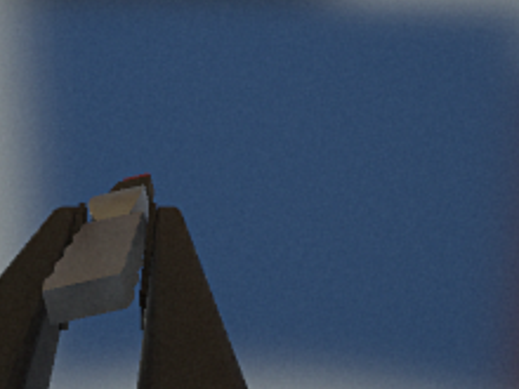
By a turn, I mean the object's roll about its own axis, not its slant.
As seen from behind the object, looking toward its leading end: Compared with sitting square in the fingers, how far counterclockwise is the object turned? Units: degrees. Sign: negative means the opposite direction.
13

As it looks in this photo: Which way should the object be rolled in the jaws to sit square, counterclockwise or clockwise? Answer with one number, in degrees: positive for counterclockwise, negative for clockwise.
-13

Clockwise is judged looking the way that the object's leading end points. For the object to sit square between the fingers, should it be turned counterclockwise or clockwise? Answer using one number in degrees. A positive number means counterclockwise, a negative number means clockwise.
-13

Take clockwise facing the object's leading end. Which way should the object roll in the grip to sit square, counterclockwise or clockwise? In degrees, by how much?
13 deg counterclockwise
